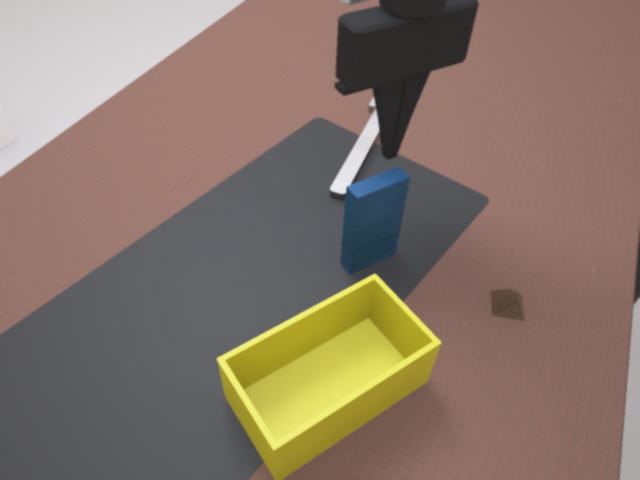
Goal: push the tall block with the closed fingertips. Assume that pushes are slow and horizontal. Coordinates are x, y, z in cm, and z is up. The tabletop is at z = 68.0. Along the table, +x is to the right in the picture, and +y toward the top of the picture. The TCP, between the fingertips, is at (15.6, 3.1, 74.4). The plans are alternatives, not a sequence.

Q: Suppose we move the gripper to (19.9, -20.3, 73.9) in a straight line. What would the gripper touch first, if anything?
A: The tall block

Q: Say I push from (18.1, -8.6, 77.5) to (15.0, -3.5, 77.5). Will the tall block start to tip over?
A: Yes

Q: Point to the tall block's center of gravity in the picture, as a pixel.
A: (373, 223)

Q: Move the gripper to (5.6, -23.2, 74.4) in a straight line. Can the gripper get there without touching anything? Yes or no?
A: No
